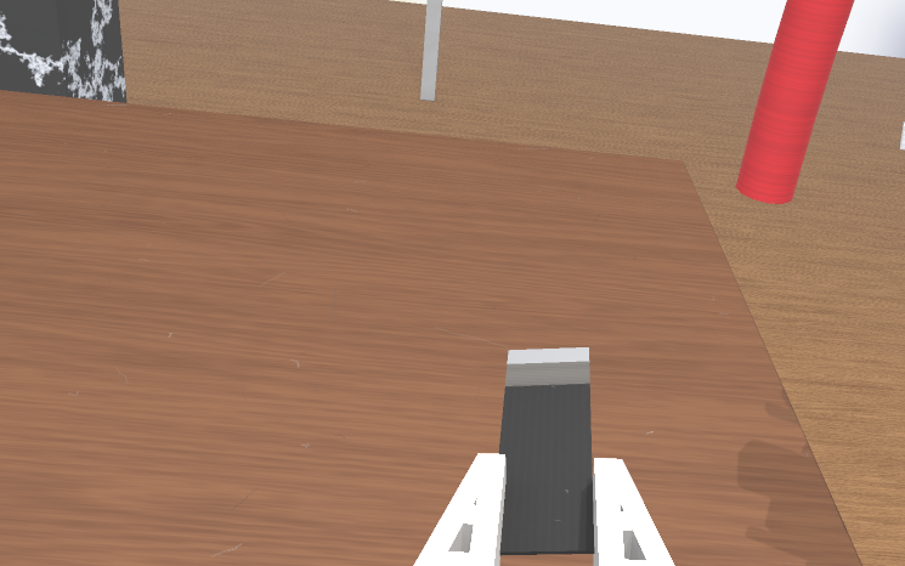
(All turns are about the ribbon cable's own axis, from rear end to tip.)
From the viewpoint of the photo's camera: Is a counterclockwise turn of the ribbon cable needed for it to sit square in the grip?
No

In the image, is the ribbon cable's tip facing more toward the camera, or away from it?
Away

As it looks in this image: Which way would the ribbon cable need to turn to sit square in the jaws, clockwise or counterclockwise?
Clockwise

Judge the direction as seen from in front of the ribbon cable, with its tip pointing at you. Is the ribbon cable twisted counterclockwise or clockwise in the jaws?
Clockwise

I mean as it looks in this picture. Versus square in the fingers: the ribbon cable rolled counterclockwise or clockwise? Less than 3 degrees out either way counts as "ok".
Counterclockwise
